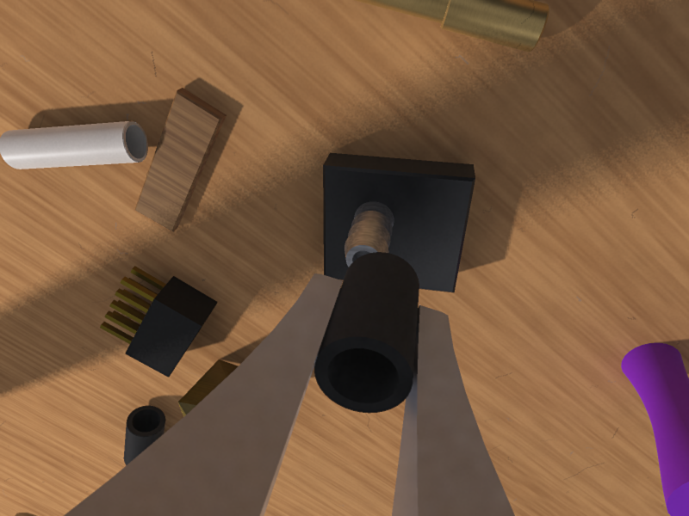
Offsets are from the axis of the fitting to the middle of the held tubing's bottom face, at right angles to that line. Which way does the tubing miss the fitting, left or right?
right

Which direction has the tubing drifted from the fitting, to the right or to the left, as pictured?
It has drifted to the right.

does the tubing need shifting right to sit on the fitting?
no

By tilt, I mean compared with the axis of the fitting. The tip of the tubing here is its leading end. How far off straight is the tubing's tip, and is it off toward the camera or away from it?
4°, away from the camera

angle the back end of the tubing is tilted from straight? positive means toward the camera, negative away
+4°

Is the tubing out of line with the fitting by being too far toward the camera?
Yes
